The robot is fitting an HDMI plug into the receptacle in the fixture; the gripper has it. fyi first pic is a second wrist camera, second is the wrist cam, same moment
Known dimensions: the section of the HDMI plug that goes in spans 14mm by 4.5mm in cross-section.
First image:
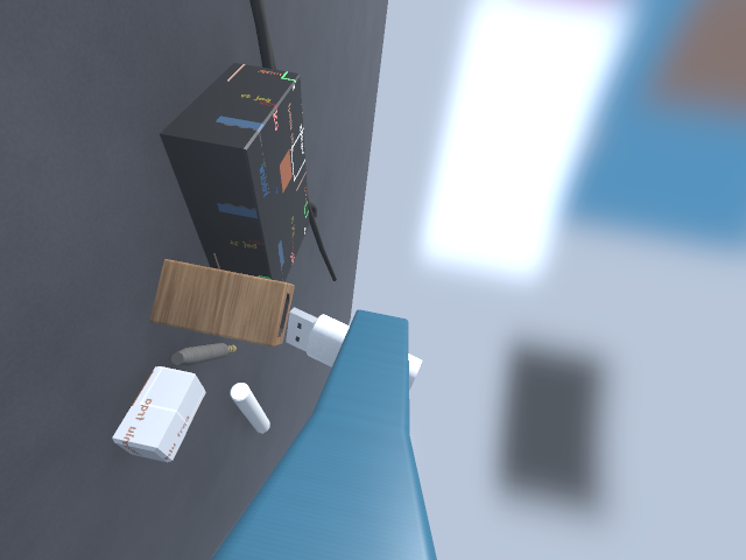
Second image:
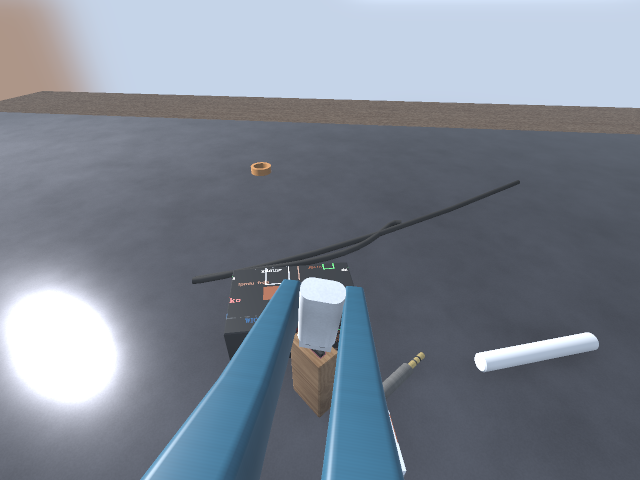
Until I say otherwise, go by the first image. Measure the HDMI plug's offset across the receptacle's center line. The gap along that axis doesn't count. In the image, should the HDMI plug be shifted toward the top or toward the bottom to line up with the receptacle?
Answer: Toward the top

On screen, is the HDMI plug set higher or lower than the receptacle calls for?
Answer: lower

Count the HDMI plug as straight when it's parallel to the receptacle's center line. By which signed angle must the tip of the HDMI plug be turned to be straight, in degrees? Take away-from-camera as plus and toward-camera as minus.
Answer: -6°

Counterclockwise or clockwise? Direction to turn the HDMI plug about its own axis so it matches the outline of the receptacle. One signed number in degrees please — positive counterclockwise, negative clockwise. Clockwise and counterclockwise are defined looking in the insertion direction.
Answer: -39

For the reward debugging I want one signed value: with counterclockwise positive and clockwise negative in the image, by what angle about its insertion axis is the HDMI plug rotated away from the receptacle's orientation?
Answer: 39°

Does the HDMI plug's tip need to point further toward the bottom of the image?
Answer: Yes

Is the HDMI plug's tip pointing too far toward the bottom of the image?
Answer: No
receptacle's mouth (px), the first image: (284, 314)
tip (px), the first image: (290, 323)
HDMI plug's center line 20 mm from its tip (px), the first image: (344, 348)
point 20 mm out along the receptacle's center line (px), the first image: (342, 326)
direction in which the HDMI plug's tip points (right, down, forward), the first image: [-0.90, -0.39, 0.18]
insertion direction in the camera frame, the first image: [-0.98, -0.19, 0.05]
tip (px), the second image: (315, 344)
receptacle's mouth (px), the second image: (313, 344)
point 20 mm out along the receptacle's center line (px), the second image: (313, 314)
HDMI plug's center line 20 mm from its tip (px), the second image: (318, 323)
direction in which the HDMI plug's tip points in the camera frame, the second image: [-0.07, 0.66, 0.75]
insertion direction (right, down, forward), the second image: [-0.01, 0.82, 0.57]
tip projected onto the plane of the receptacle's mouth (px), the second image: (315, 349)
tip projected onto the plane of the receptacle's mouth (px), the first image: (282, 321)

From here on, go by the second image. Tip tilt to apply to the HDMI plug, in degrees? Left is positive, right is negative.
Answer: -3°

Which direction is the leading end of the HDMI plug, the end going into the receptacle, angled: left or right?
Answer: left
